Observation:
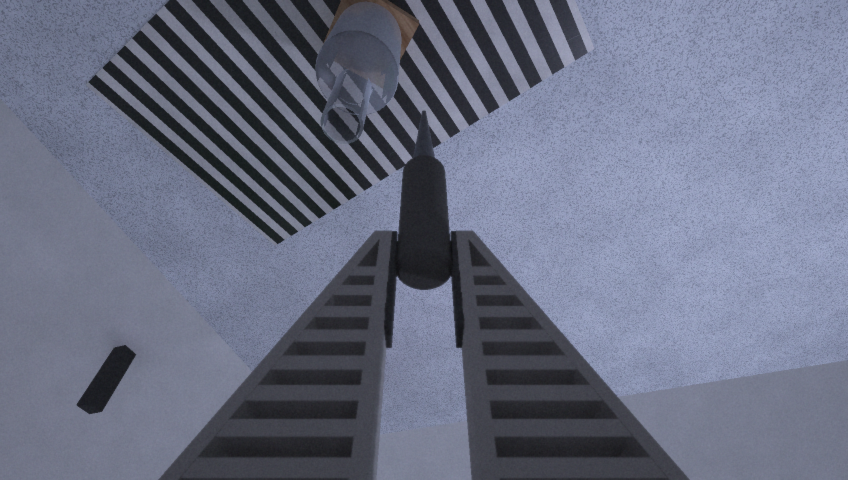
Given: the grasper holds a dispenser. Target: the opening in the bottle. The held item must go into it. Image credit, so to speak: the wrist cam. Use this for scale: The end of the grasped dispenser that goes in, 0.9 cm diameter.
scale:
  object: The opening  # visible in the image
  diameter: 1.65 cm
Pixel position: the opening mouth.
[342, 124]
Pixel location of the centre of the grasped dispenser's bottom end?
[423, 112]
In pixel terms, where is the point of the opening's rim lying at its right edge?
[360, 127]
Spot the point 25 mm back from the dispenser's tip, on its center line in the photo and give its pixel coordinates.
[423, 140]
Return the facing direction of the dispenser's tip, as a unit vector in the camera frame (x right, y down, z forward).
[0.00, -0.65, 0.76]
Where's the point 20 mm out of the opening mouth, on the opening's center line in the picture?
[335, 144]
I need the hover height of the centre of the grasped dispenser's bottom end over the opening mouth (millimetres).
11.7
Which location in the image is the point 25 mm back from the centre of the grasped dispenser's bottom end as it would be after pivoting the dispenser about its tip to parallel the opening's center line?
[425, 139]
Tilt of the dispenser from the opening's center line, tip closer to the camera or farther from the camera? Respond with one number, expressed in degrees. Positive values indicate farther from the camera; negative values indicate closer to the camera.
-1
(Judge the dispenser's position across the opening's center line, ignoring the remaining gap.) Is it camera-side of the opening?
Yes.
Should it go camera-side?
No.
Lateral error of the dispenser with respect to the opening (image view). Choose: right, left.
Right
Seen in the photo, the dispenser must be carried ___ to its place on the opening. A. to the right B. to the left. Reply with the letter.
B
